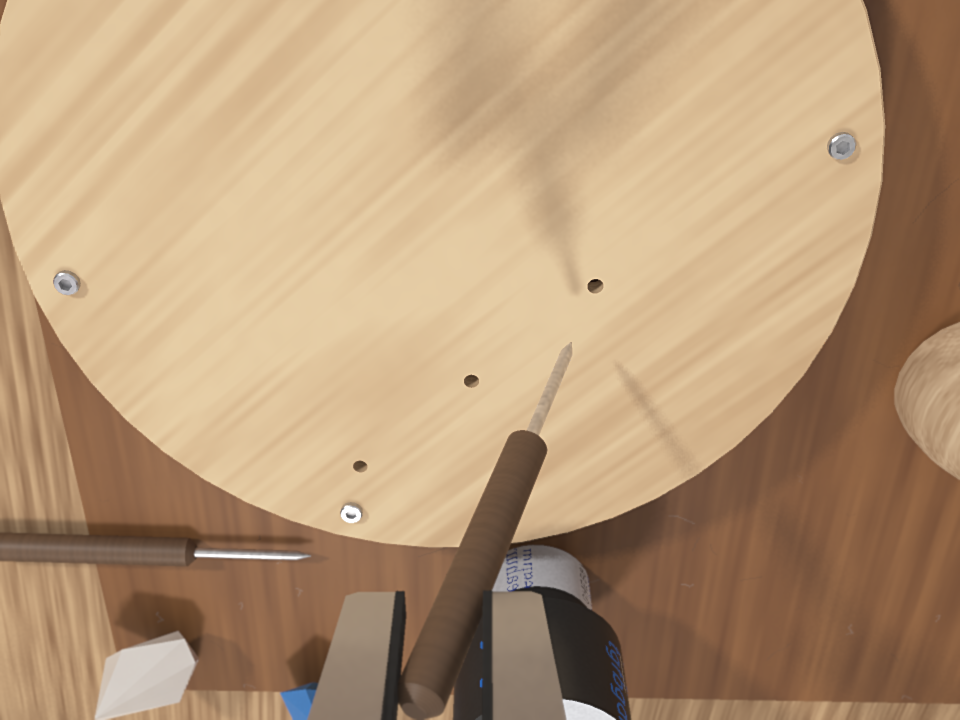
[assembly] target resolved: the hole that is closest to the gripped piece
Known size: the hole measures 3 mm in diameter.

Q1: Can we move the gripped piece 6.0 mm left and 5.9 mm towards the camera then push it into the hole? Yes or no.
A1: No. That move goes the wrong way. Tilt the gripped piece's back end 19° right and 3° towards the camera, pivoting on its leading end. Move the gripped piece 6.0 mm right and 5.9 mm towards the camera. Then guide it straight in.
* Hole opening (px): (595,286)
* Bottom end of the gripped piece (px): (571,342)
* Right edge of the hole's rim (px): (603,284)
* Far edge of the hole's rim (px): (596,293)
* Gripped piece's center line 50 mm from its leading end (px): (486,541)
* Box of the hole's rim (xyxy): [587, 278, 603, 293]
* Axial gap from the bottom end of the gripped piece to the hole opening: 8.7 mm
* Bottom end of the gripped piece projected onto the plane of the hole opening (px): (567,319)
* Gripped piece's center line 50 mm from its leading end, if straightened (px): (595,522)
